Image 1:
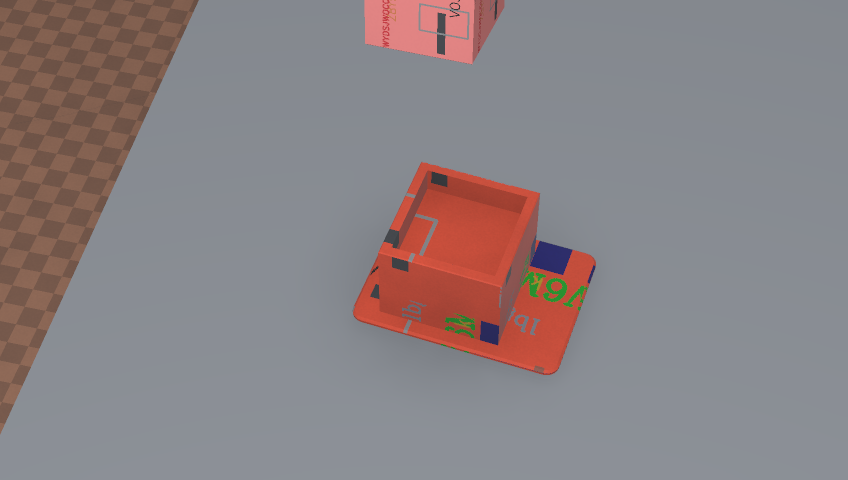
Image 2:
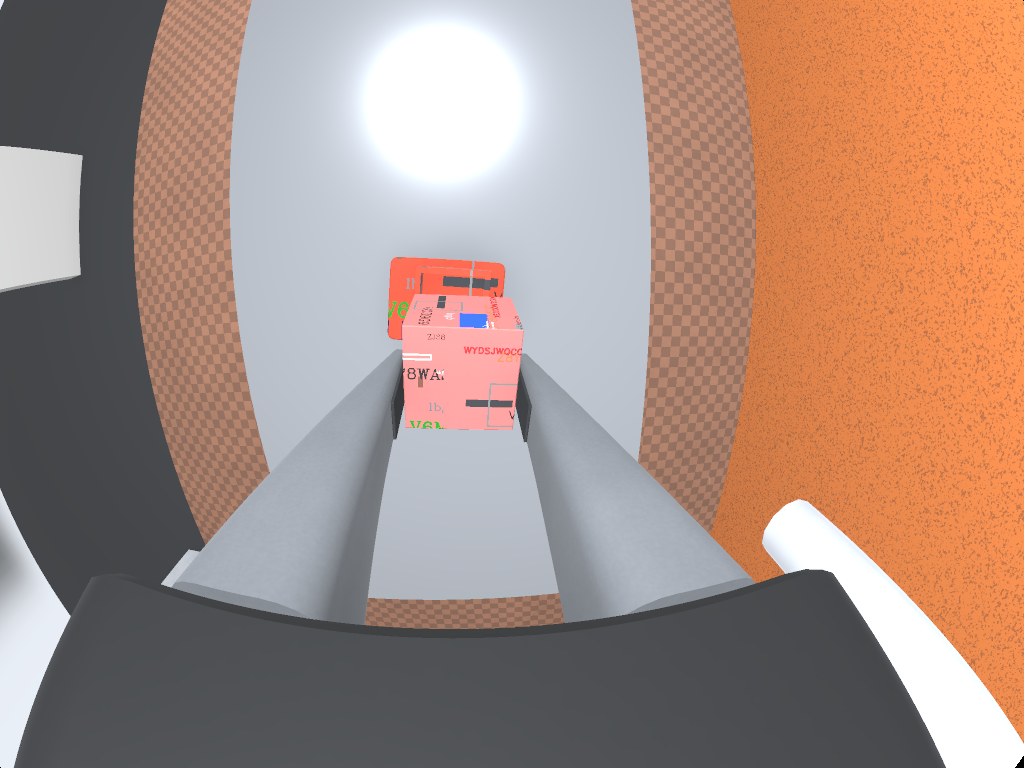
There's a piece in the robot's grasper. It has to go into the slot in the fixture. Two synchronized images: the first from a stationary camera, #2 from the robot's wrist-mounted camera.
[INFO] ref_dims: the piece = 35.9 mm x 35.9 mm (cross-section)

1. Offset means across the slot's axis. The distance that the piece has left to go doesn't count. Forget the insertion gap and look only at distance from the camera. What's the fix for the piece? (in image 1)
Move it toward the camera.
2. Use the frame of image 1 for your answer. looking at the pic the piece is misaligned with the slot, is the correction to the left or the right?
to the right
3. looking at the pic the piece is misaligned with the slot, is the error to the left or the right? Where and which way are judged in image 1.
to the left
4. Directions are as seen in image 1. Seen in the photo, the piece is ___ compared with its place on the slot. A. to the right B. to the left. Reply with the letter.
B
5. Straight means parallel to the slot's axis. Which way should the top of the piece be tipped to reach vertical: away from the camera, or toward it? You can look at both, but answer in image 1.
toward
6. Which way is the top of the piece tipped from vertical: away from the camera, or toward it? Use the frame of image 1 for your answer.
away
